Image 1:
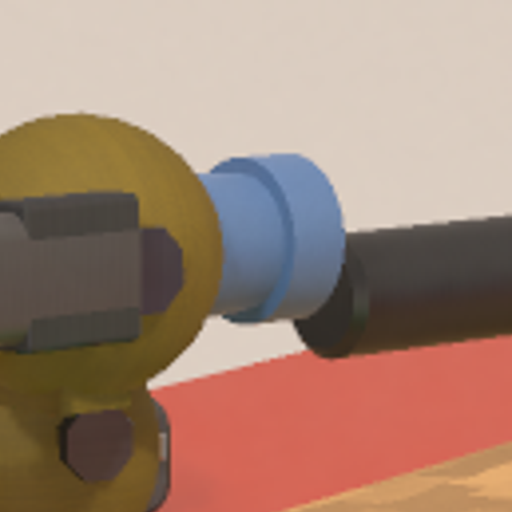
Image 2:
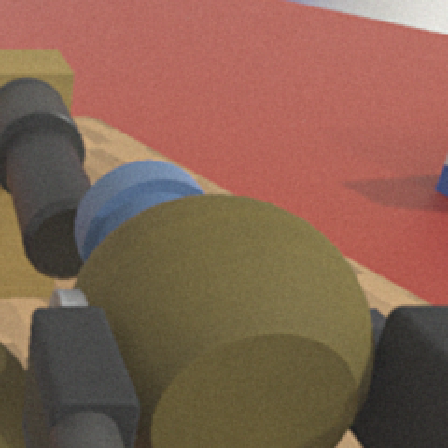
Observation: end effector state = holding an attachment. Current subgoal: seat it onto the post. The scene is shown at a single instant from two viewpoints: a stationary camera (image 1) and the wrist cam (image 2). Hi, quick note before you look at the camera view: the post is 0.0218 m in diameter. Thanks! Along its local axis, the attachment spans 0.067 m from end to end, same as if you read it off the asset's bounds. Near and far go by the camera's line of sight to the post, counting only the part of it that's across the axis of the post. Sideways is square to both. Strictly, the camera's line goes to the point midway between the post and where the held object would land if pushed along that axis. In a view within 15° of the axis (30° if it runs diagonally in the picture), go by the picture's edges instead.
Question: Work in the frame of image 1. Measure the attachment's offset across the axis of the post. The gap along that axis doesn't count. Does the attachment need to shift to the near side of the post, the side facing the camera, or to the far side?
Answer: far

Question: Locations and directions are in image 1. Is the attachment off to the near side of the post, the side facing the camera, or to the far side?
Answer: near

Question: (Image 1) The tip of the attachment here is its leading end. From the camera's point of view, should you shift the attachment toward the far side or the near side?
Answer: The far side

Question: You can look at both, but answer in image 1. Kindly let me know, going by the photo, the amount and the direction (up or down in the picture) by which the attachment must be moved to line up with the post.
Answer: Down, 11.1 mm
